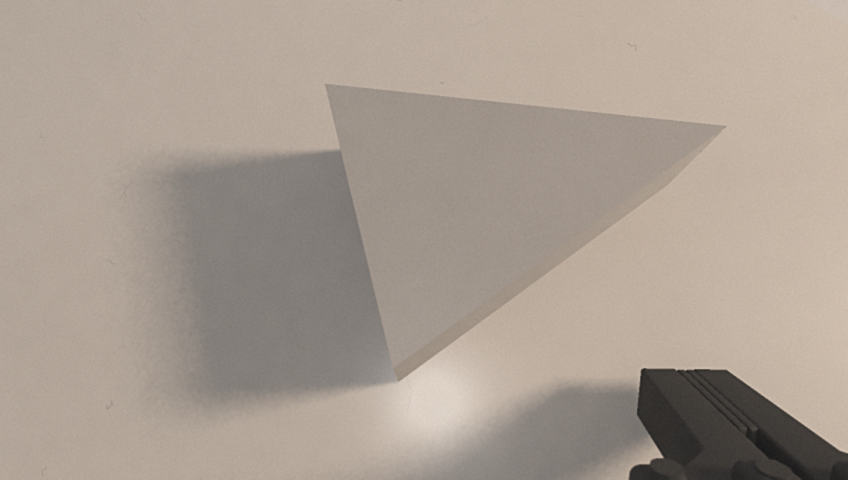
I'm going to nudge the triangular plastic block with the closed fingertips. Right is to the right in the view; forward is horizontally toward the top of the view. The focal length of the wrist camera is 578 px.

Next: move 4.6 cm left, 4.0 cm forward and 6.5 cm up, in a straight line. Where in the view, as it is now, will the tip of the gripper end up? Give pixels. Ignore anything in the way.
[503, 43]

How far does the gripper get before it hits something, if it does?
All the way
